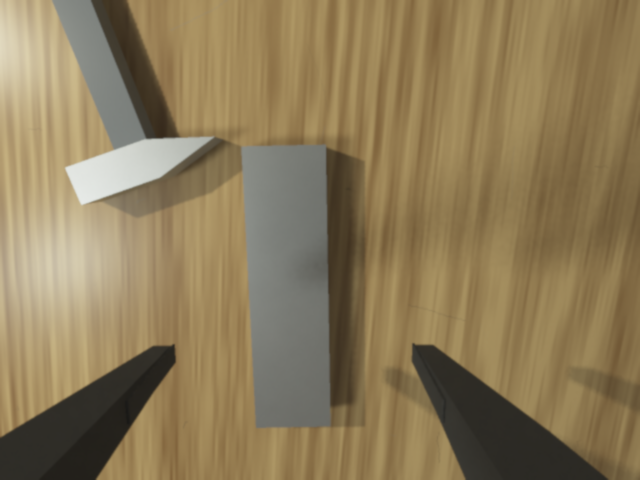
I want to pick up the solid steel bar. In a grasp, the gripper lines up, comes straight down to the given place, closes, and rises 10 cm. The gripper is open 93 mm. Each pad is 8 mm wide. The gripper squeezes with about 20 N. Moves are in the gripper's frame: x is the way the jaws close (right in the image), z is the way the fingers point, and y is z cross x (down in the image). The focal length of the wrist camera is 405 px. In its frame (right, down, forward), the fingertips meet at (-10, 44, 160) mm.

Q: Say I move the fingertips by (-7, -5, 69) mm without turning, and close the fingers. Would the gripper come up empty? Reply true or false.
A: false

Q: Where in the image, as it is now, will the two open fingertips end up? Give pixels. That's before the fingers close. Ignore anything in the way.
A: (205, 289) and (371, 288)
